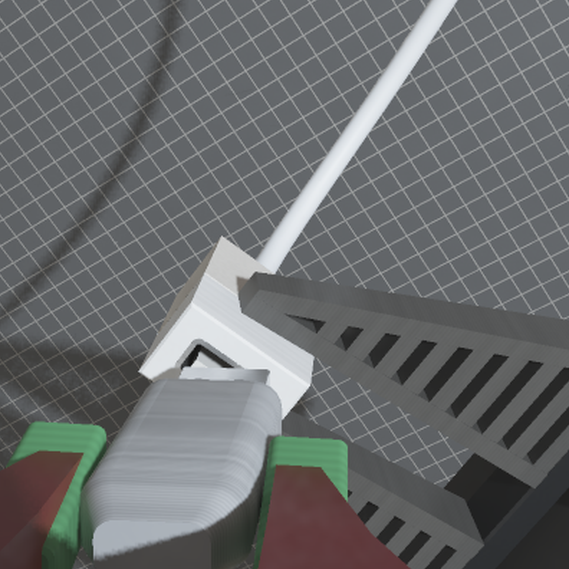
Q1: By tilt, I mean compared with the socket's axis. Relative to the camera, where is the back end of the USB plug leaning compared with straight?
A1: Toward the camera
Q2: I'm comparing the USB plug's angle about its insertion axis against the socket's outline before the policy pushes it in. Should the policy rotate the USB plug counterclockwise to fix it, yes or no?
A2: No.
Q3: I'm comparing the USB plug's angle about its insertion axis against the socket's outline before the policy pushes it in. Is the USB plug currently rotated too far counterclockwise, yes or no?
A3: Yes.
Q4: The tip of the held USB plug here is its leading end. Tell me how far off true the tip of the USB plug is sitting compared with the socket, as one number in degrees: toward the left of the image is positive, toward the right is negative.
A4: -3°
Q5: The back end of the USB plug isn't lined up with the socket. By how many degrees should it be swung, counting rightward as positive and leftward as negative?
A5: +3°
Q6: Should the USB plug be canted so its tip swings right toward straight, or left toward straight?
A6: Left
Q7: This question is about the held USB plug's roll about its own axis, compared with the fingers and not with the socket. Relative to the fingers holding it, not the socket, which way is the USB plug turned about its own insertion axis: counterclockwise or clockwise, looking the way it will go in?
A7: Counterclockwise
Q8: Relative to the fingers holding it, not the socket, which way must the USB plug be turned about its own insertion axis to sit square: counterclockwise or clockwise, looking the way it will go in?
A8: Clockwise
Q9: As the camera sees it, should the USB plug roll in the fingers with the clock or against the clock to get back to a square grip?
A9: with the clock
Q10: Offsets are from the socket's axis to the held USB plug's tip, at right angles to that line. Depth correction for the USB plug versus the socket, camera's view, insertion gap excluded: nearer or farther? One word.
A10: farther
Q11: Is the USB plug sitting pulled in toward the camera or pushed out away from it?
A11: Pulled in toward the camera, 2 mm.
